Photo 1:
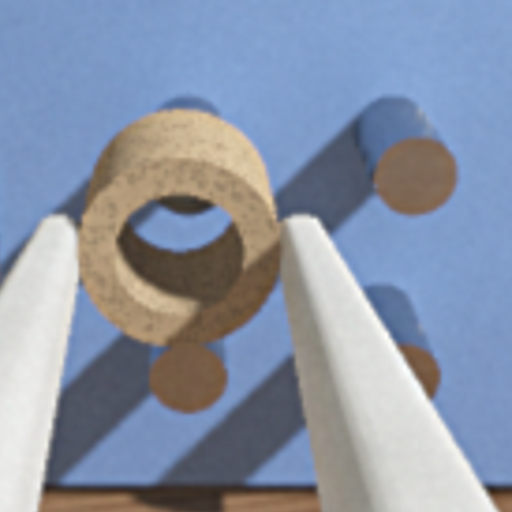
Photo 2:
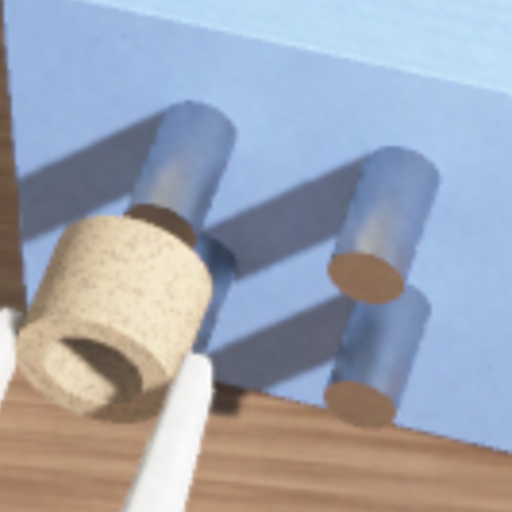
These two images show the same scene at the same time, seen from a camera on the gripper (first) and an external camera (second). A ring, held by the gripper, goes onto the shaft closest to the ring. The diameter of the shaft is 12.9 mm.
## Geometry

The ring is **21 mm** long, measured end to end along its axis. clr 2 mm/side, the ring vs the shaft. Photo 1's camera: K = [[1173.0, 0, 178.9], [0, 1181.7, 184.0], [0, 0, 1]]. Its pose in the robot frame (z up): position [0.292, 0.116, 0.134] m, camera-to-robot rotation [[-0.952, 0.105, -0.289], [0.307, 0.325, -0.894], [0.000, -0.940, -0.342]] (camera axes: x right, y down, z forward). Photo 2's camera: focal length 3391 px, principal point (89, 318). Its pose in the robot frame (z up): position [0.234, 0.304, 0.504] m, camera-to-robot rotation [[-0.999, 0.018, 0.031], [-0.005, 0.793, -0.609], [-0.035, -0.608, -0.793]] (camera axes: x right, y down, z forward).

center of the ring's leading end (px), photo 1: (179, 196)
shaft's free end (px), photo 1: (188, 176)
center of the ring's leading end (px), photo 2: (134, 269)
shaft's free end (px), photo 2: (159, 230)
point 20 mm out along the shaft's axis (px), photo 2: (121, 323)
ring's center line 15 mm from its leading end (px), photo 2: (105, 339)
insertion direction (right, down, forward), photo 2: [0.31, -0.76, 0.57]
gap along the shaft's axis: 9 mm
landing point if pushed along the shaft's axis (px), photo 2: (150, 227)
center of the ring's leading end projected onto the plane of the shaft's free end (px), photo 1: (179, 175)
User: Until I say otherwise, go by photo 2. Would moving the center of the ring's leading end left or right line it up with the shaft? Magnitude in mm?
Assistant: 1 mm right
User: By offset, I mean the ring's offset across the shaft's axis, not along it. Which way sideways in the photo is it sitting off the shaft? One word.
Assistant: left
